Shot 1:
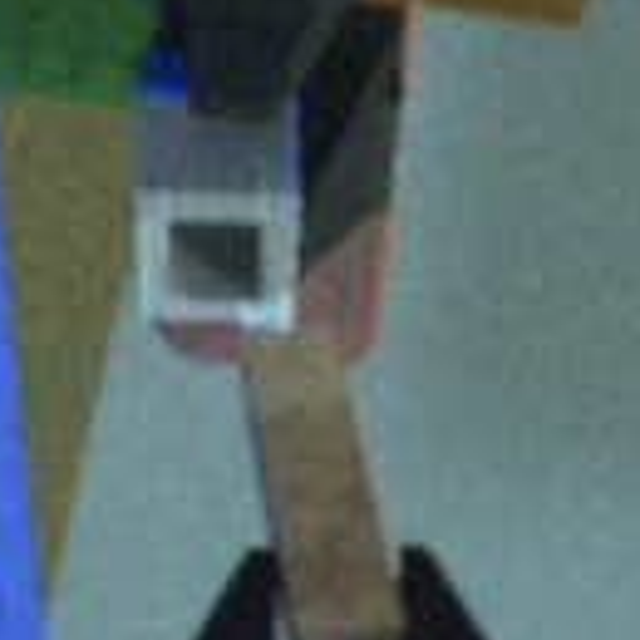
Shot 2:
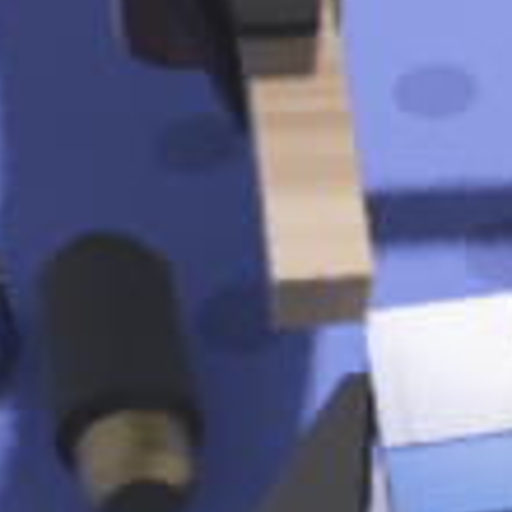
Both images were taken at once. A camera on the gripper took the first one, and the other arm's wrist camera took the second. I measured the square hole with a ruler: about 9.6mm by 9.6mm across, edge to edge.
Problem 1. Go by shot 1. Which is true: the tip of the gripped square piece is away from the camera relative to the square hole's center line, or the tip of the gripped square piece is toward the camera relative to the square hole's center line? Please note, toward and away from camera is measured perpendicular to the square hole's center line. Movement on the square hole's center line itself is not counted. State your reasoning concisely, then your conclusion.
Shot 1: leading end at (286, 363), square hole at (214, 261)
Shot 2: leading end at (322, 302), square hole at (442, 347)
Let g be the gap along the axis, d the offset away from shot 1's camera, and s the offset to the right in shot 1
s ≈ 7.0 mm
In shot 1 it looks 10.1 mm out along the axis: 0.64 g + 0.77 d - 0.03 s = 10.1
In shot 2 it looks -10.5 mm across the axis (right is positive): -0.99 d + 0.16 s = -10.5
Solving: g = 2.0 mm, d = 11.7 mm
Final answer: Away

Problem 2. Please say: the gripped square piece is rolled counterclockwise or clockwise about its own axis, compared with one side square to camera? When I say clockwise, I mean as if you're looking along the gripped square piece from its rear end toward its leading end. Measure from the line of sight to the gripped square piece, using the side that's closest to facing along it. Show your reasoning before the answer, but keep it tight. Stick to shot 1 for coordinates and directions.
Across its leading end, its midline runs from (241, 369) to (331, 358)
Square to the camera, that would run from (242, 373) to (331, 354)
So it's rolled about 7° clockwise
Final answer: Clockwise

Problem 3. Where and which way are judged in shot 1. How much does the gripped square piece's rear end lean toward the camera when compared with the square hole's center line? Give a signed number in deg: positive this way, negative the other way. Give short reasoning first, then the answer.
Leading end at (286, 363)
30 mm back along its center line: (335, 593)
If it were straight, that would be at (295, 595)
The difference has a component of 0.1 px toward the camera
At about 6.93 px/mm, that's 0.1 / 6.93 = 0.0 mm
Its rear end leans asin(0.0 / 30) = 0° that way
Final answer: 0

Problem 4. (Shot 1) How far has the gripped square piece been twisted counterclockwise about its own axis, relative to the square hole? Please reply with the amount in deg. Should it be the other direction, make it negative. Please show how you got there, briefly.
Across its leading end, its midline runs from (241, 369) to (331, 358)
Matched to the square hole, that would run from (241, 366) to (331, 361)
So it's rolled about 5° counterclockwise
Final answer: 5

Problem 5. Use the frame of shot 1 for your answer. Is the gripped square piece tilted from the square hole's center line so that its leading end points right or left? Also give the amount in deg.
Left, 7 degrees

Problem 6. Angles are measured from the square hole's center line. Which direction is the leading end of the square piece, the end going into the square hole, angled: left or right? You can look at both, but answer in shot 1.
left

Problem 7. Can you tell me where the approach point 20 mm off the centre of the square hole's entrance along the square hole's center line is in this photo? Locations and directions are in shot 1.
(213, 409)

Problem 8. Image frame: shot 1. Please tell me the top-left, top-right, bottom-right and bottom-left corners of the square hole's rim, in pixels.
(163, 220), (265, 223), (261, 300), (164, 298)

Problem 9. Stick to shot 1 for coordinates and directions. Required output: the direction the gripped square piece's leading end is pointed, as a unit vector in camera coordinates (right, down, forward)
[-0.17, -0.76, 0.63]

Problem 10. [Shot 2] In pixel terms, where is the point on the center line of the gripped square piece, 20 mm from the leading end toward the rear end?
(299, 133)

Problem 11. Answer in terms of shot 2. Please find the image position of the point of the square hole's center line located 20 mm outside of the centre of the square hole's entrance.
(412, 196)

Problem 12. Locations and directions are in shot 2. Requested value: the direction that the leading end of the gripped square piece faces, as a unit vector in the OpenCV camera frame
[0.16, 0.88, -0.44]

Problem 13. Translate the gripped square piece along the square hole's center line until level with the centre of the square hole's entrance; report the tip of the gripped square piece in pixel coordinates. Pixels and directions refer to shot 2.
(324, 317)

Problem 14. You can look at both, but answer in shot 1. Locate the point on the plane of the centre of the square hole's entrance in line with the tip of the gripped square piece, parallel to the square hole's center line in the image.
(286, 351)

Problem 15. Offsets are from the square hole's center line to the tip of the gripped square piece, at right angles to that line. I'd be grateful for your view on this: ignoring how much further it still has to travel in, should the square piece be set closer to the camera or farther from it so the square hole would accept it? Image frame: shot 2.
farther

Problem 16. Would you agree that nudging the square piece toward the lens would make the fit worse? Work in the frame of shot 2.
Yes

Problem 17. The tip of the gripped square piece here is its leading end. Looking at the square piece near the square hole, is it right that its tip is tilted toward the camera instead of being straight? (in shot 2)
No
